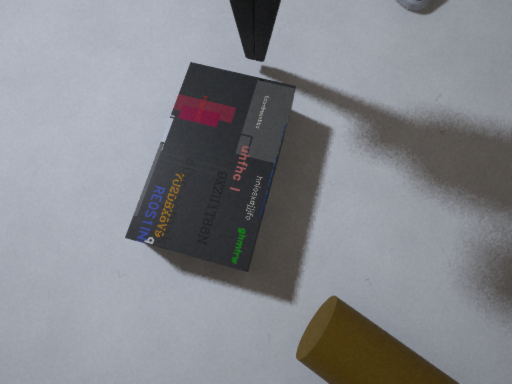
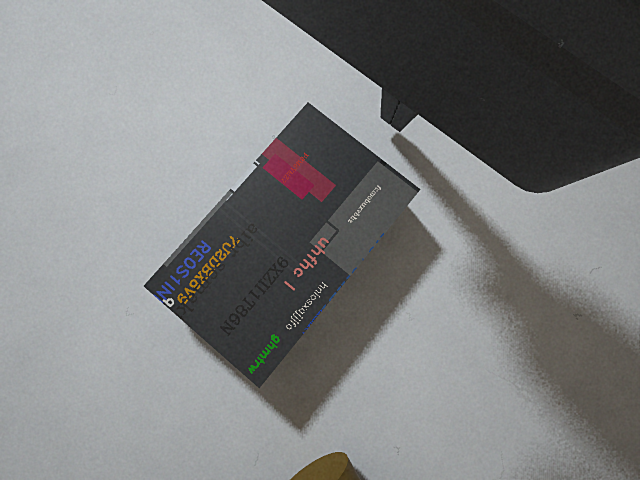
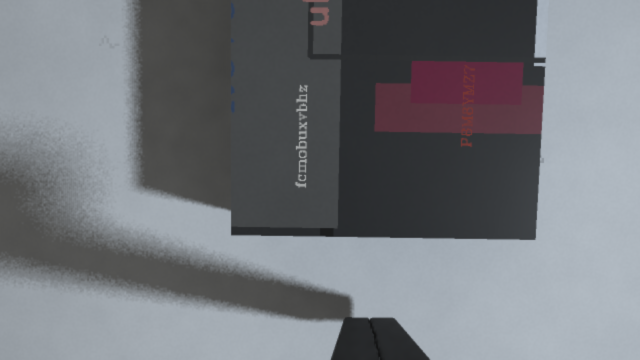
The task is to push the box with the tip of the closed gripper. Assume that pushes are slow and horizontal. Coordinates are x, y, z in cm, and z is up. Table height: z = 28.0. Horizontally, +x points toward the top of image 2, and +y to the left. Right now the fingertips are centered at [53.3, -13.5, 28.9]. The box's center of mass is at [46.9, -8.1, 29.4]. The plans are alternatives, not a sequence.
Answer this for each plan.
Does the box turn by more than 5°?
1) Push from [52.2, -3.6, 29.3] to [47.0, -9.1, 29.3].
Yes
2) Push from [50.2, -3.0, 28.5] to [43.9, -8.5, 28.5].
Yes
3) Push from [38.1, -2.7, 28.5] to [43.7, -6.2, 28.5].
No
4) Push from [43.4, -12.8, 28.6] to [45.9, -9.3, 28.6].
No
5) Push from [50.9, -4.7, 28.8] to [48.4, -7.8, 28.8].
Yes
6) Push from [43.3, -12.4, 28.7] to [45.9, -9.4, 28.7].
No
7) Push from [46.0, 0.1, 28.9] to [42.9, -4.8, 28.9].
Yes
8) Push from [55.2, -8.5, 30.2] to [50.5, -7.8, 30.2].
Yes
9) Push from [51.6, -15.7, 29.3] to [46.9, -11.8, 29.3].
Yes
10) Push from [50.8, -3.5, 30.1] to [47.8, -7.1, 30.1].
No
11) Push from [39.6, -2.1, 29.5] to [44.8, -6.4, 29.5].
No
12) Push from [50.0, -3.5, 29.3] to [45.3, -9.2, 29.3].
Yes
